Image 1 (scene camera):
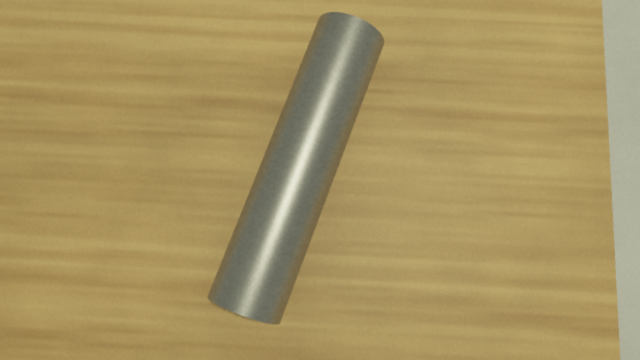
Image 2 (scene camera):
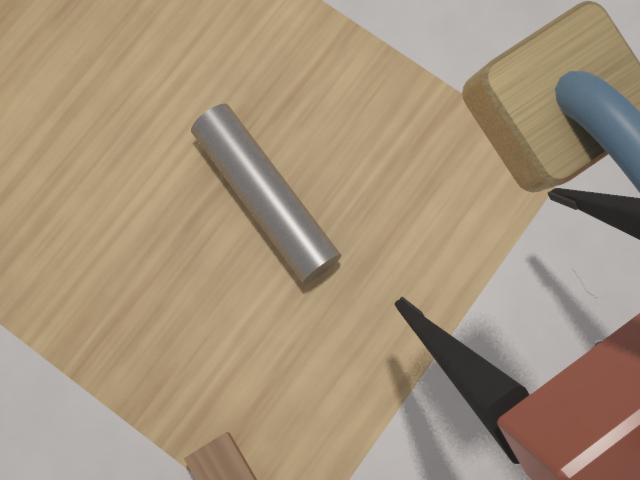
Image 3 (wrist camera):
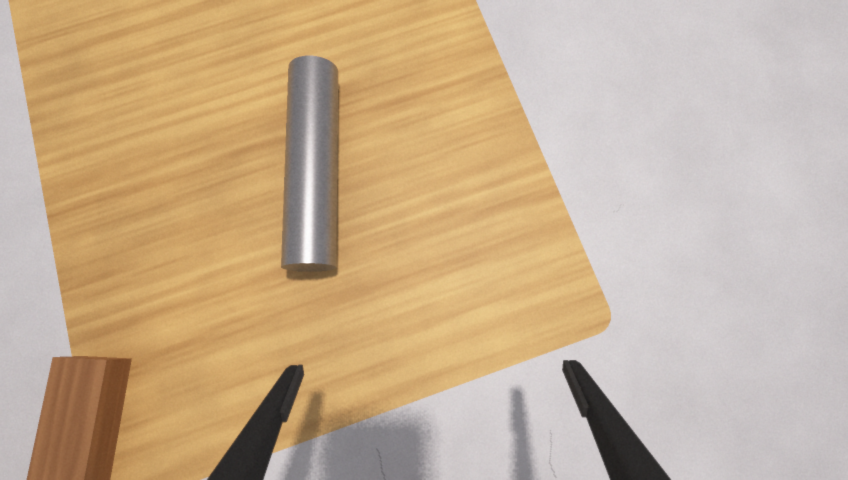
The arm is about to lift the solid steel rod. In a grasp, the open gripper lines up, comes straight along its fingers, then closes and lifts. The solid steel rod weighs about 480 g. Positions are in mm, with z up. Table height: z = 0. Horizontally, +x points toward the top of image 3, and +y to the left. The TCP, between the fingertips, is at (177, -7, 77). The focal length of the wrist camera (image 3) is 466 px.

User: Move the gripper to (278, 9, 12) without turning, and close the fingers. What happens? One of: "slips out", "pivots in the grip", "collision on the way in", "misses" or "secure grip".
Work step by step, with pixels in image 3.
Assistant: Open fingertips: (316, 163) and (485, 160)
Their height above the table: 12 mm
Way in: a finger hits the solid steel rod at (304, 176).
Answer: collision on the way in

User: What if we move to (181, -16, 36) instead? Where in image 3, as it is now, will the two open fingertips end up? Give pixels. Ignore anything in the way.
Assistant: (350, 354) and (557, 351)

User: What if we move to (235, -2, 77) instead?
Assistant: (299, 206) and (538, 201)

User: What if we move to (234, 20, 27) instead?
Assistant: (282, 238) and (469, 234)
